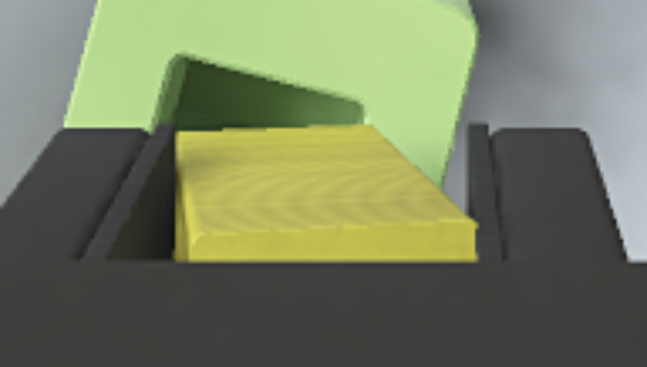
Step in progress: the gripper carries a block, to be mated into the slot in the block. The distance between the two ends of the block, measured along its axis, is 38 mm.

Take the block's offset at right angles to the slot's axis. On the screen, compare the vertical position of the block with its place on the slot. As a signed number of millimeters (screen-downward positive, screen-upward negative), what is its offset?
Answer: +1.7 mm
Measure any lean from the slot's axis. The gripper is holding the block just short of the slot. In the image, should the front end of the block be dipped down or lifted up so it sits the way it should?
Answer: up
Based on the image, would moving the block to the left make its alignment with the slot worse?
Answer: No
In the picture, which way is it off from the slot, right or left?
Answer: right
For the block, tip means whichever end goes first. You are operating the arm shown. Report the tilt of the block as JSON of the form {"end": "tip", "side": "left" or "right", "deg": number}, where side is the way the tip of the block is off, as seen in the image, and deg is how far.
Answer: {"end": "tip", "side": "left", "deg": 9.8}
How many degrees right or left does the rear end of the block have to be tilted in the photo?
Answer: 9.8° left.
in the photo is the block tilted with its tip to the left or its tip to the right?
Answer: left
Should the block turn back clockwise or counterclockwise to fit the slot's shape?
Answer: clockwise
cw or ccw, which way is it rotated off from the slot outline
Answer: ccw
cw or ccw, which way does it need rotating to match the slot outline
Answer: cw
